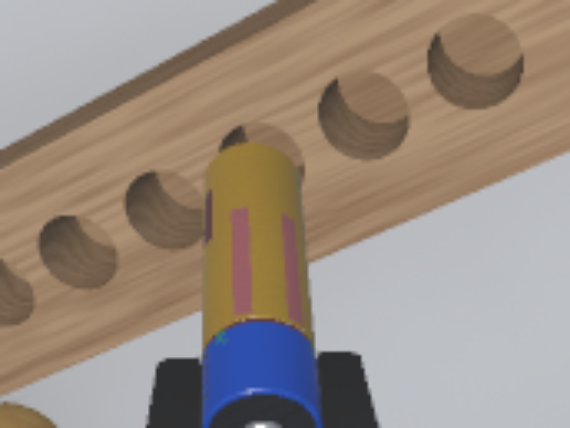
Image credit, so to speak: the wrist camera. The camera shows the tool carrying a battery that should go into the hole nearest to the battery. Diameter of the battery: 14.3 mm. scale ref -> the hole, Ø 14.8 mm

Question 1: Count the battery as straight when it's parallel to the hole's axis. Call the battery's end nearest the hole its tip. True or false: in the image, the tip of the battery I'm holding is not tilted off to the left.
False
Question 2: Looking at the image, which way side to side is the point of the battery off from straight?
Left
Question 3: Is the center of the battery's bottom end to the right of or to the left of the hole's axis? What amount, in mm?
3.5 mm right
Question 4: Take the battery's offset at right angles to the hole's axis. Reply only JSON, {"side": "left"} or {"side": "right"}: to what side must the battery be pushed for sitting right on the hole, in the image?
{"side": "left"}
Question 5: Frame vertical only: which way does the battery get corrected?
Toward the bottom
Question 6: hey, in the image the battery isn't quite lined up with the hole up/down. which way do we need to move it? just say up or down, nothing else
down
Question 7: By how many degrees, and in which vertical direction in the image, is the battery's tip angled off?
13° up
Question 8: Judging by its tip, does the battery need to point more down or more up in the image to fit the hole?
down
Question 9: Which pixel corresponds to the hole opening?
(261, 165)
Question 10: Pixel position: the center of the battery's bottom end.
(251, 182)
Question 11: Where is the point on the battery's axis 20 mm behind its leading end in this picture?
(255, 269)
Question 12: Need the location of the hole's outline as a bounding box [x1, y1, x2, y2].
[217, 122, 304, 206]
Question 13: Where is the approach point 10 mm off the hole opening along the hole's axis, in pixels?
(245, 189)
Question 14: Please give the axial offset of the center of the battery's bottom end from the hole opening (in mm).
18.7
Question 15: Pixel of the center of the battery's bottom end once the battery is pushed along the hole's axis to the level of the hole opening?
(280, 136)
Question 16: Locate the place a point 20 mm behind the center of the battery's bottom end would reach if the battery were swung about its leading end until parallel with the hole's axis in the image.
(214, 241)
